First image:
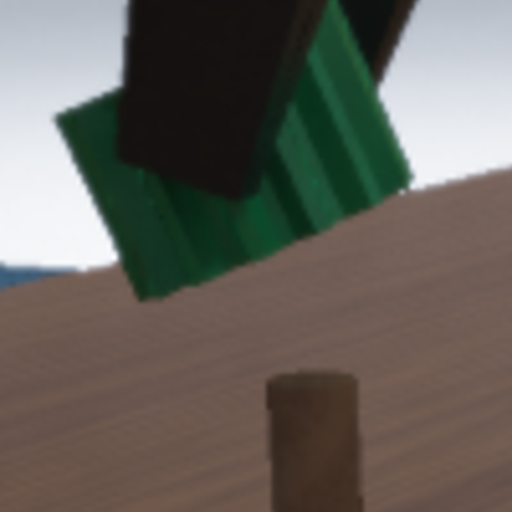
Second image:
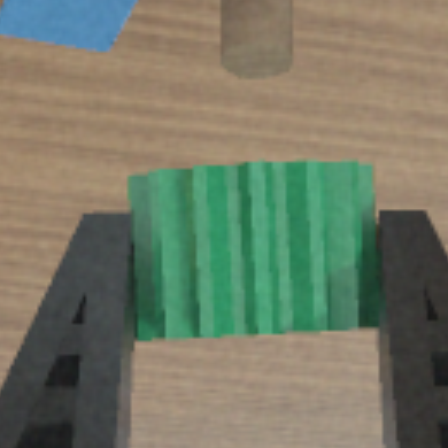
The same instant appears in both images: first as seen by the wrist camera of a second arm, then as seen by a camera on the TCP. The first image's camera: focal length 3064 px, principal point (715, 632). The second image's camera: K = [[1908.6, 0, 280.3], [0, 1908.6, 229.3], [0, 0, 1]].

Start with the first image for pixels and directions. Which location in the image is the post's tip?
(311, 380)
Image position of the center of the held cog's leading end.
(278, 240)
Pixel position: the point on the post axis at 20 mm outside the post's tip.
(298, 91)
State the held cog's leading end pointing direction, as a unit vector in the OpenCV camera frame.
[0.39, 0.89, 0.24]
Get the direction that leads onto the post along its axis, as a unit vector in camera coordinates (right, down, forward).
[0.01, 0.96, 0.27]
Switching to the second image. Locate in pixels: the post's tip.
(256, 60)
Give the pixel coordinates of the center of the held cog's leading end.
(249, 172)
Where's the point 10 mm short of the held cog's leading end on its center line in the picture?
(255, 289)
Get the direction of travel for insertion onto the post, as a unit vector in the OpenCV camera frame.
[-0.01, -0.91, 0.42]
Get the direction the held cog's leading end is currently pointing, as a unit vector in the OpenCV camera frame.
[-0.05, -1.00, 0.05]
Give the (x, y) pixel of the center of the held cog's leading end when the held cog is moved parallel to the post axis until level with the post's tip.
(249, 73)
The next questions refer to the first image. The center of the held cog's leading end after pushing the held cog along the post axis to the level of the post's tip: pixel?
(284, 377)
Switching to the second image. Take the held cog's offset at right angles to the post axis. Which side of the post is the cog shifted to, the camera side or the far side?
The far side, 2.1 mm.
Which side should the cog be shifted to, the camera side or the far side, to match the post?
The camera side, 2.1 mm.
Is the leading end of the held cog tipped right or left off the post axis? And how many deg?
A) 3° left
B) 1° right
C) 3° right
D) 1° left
A
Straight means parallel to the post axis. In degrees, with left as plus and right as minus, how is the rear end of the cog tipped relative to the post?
-3°
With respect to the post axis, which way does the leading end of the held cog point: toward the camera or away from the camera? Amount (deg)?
22° toward
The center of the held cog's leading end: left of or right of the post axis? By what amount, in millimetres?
0.7 mm left
